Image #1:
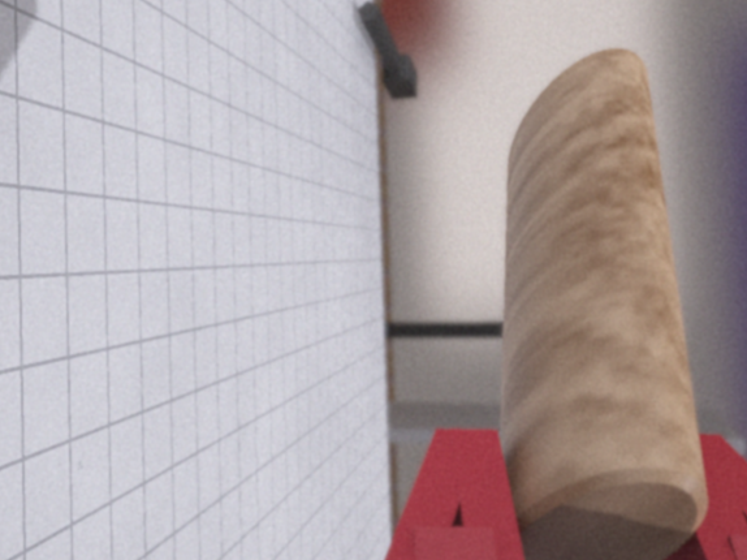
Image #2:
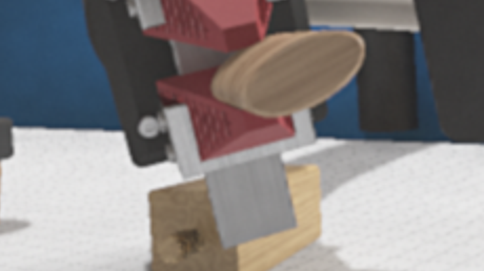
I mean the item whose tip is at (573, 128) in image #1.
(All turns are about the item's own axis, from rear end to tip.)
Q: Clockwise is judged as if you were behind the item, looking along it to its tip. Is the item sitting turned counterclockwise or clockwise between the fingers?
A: clockwise
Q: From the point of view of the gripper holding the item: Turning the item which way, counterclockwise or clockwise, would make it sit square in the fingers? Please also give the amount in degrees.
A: counterclockwise, 15°
